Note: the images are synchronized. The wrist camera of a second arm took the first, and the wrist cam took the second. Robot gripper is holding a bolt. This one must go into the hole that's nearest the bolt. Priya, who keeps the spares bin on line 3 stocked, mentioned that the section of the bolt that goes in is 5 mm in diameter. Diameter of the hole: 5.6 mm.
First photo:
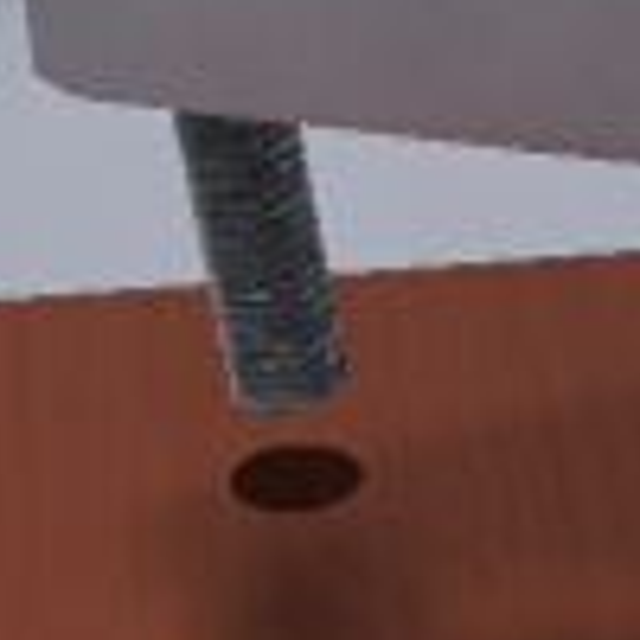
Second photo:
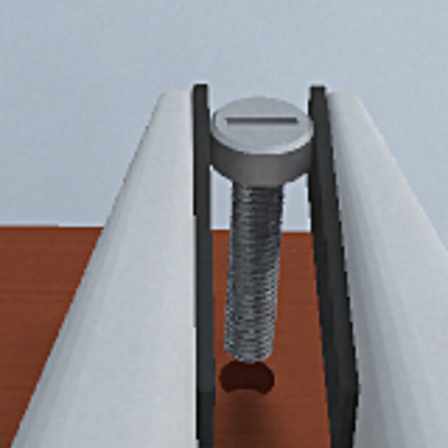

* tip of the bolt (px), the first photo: x=290, y=383
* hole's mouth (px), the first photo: x=296, y=477
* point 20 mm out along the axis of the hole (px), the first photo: x=259, y=34
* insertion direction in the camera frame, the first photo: [0.00, 0.80, 0.59]
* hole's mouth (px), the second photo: x=246, y=378
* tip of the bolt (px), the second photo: x=248, y=347
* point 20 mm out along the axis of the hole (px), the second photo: x=254, y=229
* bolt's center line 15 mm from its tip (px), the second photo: x=255, y=223
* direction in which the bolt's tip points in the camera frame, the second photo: [-0.01, 0.86, 0.52]
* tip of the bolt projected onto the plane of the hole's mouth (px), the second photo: x=247, y=379
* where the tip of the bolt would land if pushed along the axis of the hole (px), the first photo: x=298, y=477
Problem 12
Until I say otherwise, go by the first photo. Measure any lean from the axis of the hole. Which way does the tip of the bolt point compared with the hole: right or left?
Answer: Right
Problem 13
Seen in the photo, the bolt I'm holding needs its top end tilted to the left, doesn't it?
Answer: No
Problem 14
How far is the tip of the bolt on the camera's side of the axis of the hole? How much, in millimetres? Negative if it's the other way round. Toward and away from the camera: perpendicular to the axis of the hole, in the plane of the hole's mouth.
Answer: 0
